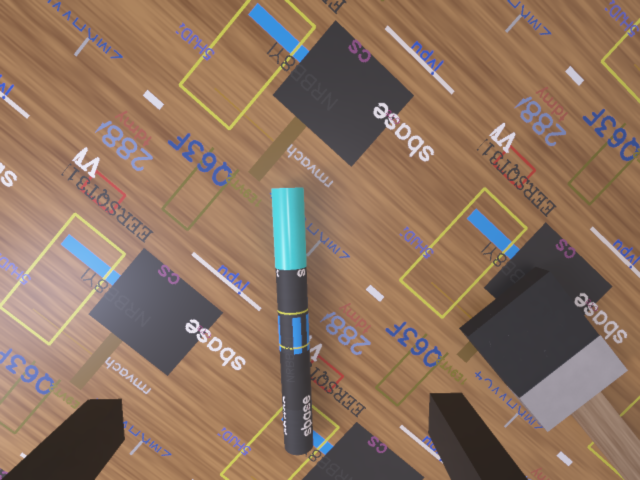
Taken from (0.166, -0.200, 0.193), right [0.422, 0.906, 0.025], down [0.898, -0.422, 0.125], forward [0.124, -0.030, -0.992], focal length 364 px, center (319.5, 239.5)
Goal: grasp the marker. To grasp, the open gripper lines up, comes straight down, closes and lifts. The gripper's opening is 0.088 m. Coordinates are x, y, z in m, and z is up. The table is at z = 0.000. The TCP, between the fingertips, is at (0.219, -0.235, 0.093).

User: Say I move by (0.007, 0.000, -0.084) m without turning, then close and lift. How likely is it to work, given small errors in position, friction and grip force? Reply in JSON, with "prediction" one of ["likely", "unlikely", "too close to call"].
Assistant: {"prediction": "too close to call"}

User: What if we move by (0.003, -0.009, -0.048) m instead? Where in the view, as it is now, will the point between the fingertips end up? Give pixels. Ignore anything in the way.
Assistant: (273, 360)

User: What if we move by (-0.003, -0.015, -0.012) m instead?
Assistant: (236, 403)

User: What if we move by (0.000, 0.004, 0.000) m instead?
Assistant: (290, 407)

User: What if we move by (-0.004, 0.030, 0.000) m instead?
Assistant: (366, 360)

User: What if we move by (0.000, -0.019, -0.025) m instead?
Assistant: (236, 394)

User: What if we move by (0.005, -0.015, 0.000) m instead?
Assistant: (239, 449)

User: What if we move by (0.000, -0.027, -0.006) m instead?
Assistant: (200, 438)

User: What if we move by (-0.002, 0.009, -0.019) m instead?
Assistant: (303, 364)
